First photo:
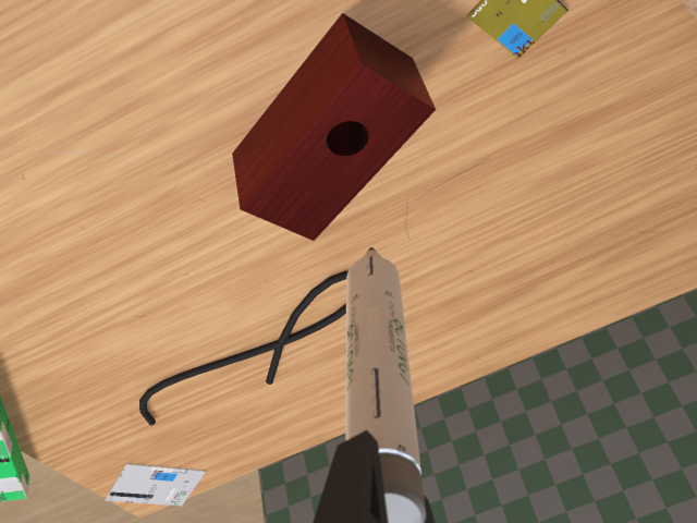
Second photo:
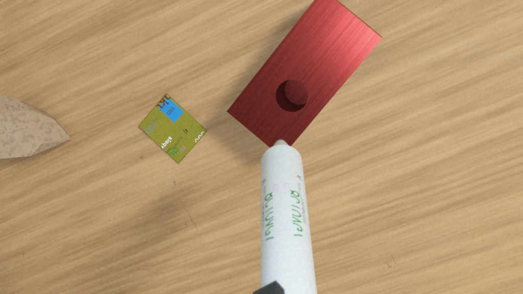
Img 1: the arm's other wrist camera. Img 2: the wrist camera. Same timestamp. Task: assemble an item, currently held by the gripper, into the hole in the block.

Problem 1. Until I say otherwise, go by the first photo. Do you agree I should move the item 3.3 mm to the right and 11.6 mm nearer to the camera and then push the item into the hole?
Not yet. That move goes the wrong way. Swing the item's tail end 6 degrees to the right and 20 degrees further from the camera, pivoting on its leading end. Move the item 3.3 mm to the right and 11.6 mm further from the camera. Then slide it straight in.
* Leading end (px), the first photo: [371, 249]
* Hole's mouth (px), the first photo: [347, 138]
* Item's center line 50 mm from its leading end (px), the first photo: [375, 333]
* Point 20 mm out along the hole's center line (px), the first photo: [357, 169]
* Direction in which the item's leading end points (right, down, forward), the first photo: [0.00, -0.48, 0.88]
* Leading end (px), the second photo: [280, 139]
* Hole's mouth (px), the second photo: [291, 95]
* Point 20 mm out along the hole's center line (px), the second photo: [286, 100]
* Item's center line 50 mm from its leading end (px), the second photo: [283, 204]
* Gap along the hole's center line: 74.3 mm
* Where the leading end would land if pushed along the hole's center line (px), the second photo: [302, 115]
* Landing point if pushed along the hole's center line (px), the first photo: [333, 119]
